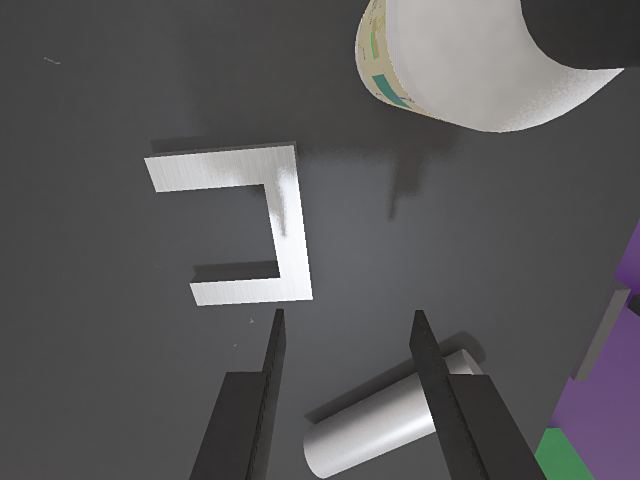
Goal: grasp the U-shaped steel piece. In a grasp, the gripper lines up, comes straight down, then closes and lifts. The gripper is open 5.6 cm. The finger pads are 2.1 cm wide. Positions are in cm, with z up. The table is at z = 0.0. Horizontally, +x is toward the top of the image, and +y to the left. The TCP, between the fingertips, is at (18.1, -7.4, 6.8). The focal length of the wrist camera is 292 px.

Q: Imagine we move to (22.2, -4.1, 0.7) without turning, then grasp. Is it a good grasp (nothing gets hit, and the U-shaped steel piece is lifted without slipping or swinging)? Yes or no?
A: No

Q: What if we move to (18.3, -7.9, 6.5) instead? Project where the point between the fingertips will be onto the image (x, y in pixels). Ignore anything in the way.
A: (359, 318)

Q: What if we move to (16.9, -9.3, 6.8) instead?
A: (386, 346)
